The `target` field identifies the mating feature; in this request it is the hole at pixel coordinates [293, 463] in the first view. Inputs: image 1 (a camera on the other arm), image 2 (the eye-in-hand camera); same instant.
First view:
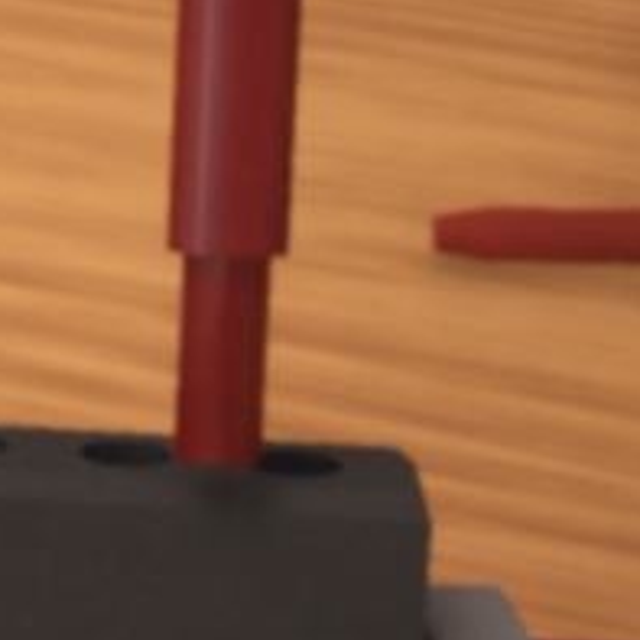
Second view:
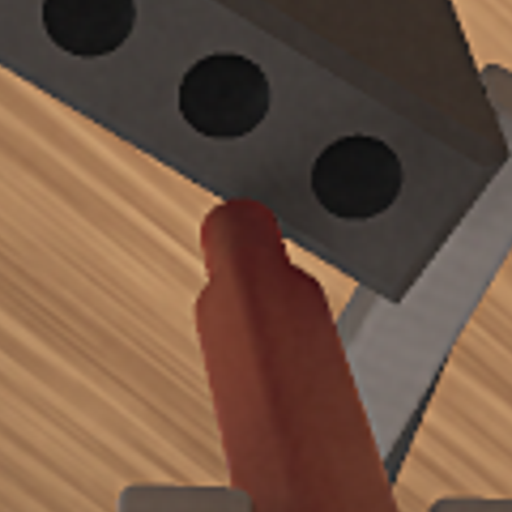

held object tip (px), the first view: [217, 456]
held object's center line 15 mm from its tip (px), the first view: [228, 228]
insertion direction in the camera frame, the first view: [-0.01, 0.98, 0.21]
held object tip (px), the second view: [239, 234]
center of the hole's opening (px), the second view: [357, 177]
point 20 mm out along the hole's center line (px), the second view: [387, 297]
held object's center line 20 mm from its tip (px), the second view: [269, 343]
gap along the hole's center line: 2.3 mm
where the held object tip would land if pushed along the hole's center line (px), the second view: [237, 221]
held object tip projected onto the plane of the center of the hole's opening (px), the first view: [215, 490]
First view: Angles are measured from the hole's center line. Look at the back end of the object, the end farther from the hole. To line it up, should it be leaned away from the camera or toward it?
Toward it
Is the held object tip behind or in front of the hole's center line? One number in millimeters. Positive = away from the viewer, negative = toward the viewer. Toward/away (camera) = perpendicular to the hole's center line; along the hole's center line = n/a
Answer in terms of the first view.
-7.5
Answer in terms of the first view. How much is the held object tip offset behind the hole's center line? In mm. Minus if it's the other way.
-7.5
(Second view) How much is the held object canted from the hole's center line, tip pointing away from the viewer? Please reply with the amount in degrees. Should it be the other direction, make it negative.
3
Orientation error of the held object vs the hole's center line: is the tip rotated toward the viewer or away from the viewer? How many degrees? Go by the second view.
3° away
